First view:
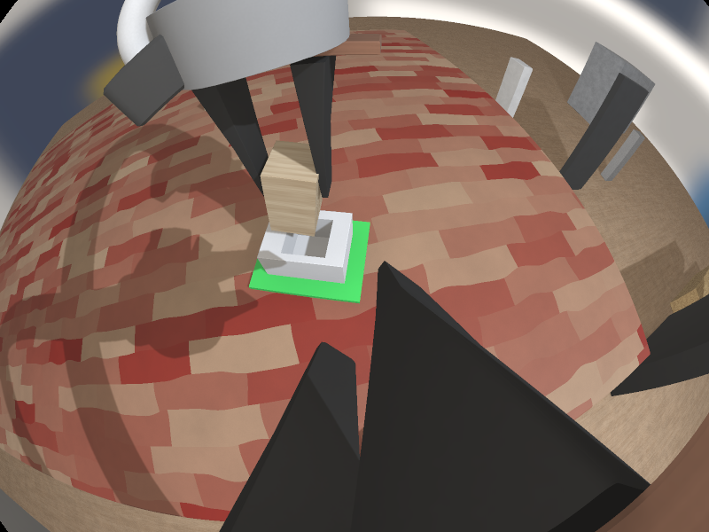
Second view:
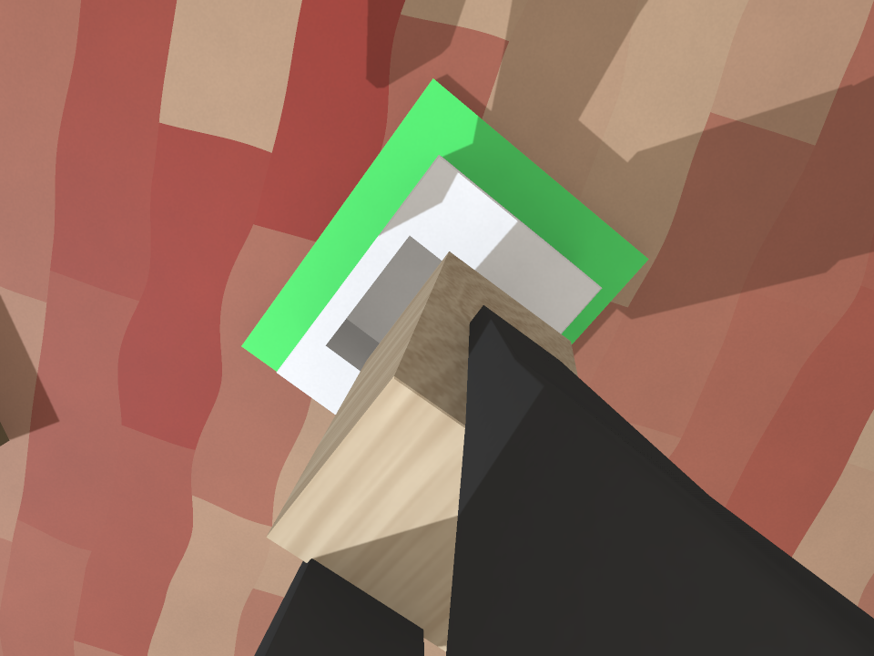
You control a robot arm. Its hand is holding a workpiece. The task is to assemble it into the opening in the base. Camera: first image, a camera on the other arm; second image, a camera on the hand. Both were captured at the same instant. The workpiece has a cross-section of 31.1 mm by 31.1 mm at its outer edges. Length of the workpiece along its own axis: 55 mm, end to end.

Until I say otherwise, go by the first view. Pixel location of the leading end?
(297, 215)
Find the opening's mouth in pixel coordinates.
(307, 236)
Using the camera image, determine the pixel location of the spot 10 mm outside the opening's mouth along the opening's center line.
(305, 228)
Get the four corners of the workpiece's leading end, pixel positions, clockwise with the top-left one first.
(281, 196), (321, 202), (314, 236), (271, 230)
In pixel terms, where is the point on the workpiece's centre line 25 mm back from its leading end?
(296, 193)
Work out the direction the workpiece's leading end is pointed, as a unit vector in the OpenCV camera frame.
[-0.16, 0.41, 0.90]
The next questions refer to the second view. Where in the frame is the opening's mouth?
(422, 335)
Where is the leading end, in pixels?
(465, 350)
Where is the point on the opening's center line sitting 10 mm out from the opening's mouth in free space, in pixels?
(420, 347)
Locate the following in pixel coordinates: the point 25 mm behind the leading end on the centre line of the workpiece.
(452, 410)
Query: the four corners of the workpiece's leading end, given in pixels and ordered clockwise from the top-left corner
(449, 250), (570, 340), (479, 438), (366, 360)
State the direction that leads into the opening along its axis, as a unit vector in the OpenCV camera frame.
[0.04, -0.27, 0.96]
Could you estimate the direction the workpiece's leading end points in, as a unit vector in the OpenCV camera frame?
[0.14, -0.38, 0.91]
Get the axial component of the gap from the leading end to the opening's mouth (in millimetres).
15.2
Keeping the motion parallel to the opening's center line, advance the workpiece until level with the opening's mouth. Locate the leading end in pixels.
(464, 331)
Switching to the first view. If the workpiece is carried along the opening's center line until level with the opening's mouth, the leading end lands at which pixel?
(300, 227)
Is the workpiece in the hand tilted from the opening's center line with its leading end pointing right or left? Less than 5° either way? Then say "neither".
left
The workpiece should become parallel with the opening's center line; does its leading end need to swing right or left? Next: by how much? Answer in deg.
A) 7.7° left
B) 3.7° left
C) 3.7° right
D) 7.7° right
D
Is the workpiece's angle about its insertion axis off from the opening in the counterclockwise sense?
Yes.
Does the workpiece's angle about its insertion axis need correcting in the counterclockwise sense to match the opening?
No.
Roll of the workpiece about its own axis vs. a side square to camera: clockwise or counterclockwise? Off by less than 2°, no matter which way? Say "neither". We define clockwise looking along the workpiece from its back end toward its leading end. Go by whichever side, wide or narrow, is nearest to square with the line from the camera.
clockwise
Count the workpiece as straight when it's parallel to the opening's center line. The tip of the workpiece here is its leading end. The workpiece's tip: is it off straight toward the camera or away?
Away, by 4.3°.
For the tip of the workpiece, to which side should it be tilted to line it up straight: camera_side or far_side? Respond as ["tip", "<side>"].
["tip", "camera_side"]
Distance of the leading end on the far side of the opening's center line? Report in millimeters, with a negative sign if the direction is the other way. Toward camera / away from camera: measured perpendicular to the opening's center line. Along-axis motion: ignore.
9.5
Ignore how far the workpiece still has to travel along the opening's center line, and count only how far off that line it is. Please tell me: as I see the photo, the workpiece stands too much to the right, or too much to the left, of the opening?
Too much to the left
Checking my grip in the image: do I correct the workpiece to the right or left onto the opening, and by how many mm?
Right, 3.0 mm
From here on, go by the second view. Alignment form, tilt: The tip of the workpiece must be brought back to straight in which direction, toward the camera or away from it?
The tip must be brought back 7.1° away from the camera.
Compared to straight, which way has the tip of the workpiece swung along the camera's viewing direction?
Toward the camera
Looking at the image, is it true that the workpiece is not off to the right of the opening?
No
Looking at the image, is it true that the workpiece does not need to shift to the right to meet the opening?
Yes
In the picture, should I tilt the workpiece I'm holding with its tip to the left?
Yes
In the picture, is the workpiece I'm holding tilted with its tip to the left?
No
